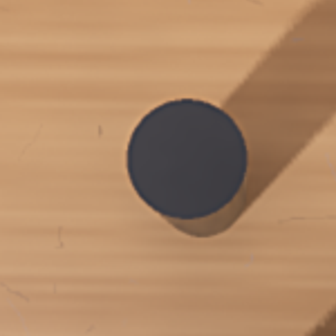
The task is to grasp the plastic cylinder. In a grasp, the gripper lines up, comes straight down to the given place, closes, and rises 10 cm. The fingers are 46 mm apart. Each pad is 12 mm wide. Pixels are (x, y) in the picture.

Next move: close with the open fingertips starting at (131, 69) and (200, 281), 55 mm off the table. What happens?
It's held firmly, and lifts cleanly.
